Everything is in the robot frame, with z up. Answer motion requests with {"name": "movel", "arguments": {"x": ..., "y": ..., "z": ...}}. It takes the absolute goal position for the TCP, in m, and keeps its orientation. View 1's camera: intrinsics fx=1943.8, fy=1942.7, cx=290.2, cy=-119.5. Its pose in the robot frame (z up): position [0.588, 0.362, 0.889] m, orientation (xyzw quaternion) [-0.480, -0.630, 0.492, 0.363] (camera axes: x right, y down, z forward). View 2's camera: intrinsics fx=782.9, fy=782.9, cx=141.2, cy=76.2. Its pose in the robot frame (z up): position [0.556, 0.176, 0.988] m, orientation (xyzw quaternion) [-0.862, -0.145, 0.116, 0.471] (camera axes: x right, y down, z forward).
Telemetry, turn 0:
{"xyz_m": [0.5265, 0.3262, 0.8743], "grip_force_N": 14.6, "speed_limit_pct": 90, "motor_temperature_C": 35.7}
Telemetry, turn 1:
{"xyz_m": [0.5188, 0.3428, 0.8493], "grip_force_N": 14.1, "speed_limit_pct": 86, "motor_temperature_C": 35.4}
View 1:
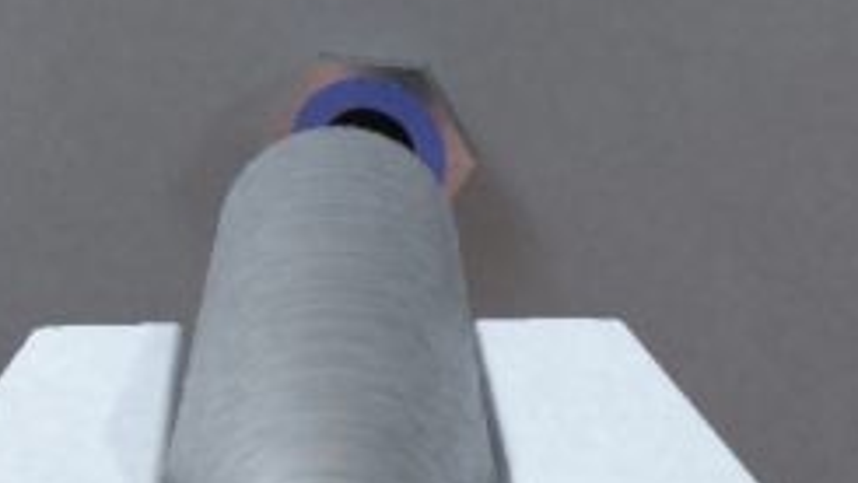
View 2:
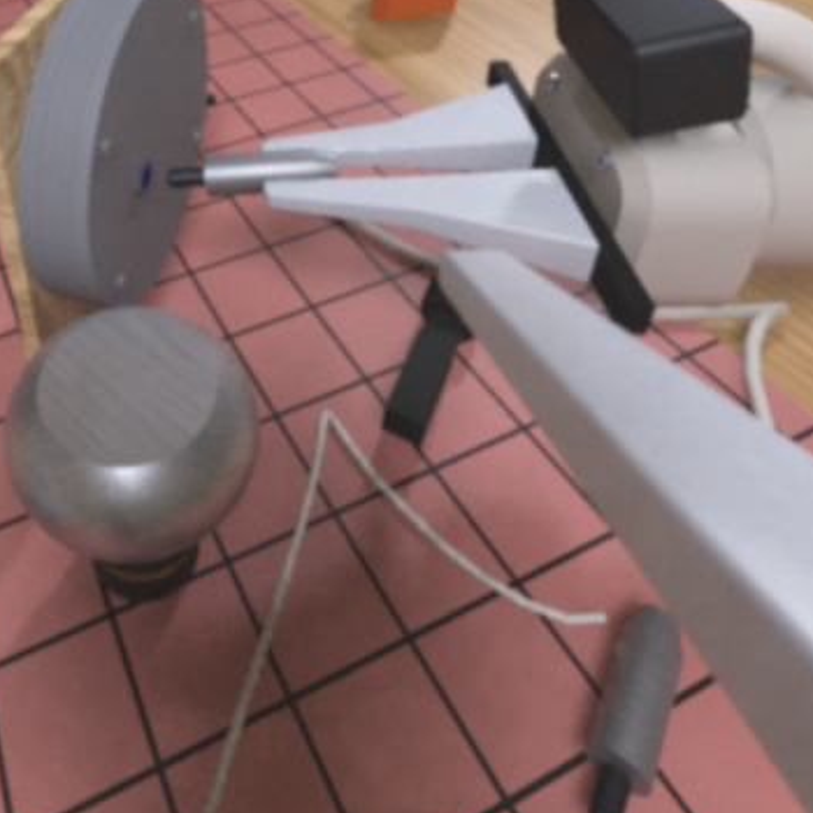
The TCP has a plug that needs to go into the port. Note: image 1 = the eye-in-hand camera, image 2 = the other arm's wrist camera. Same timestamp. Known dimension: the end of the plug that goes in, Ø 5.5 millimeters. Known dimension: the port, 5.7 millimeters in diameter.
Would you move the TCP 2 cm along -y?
{"name": "movel", "arguments": {"x": 0.5188, "y": 0.3228, "z": 0.8493}}
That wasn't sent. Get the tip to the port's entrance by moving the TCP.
{"name": "movel", "arguments": {"x": 0.5120, "y": 0.3428, "z": 0.8480}}
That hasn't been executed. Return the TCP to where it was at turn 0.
{"name": "movel", "arguments": {"x": 0.5265, "y": 0.3262, "z": 0.8743}}
